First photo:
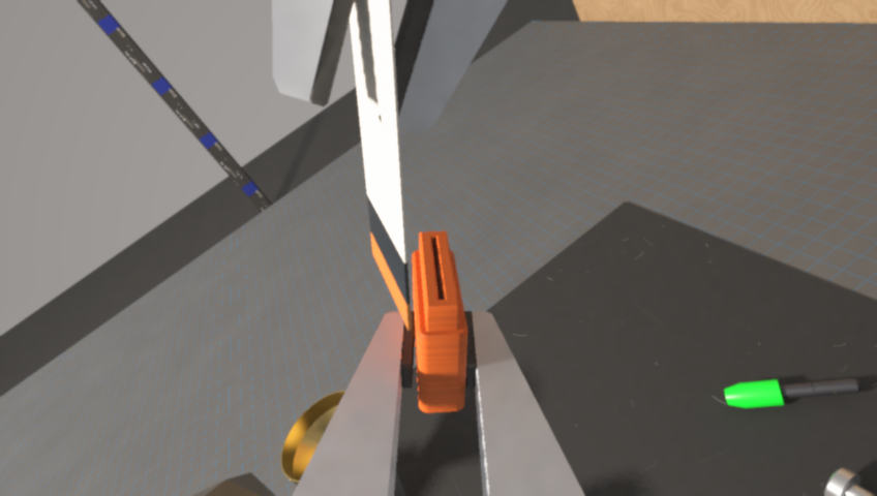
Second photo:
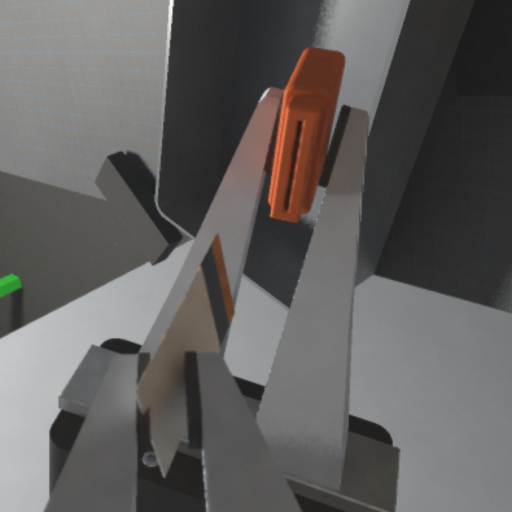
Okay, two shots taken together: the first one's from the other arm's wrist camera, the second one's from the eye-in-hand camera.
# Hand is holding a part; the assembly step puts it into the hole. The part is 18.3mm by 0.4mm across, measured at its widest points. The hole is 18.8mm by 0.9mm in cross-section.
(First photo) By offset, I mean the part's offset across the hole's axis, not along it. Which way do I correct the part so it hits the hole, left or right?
right

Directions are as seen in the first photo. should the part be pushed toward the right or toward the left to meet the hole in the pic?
toward the right

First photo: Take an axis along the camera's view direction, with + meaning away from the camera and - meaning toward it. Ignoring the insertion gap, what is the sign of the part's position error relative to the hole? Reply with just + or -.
-

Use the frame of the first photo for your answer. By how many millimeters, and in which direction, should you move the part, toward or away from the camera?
19.4 mm away from the camera

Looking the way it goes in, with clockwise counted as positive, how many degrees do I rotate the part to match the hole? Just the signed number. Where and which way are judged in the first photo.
+15

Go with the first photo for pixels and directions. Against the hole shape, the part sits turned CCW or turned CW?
CCW

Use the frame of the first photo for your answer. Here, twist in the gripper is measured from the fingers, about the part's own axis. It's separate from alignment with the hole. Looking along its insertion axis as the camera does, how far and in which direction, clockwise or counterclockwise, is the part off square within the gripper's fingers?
It's 12° counterclockwise off square in the fingers.

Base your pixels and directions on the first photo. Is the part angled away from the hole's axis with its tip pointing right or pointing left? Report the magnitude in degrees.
1° right
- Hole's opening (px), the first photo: (437,265)
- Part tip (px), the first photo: (390,288)
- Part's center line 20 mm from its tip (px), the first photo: (378,149)
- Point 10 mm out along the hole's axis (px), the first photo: (437,216)
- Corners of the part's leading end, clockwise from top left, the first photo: (373,255), (376,254), (410,328), (407,328)
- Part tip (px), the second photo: (226,274)
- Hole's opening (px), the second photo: (292,168)
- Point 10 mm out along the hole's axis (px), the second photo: (281,198)
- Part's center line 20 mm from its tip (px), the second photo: (192,346)
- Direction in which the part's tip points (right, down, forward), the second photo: [0.34, -0.57, 0.75]
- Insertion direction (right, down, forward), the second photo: [0.32, -0.60, 0.74]
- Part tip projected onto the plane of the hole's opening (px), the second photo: (239,242)
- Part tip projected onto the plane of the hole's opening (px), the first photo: (393,343)
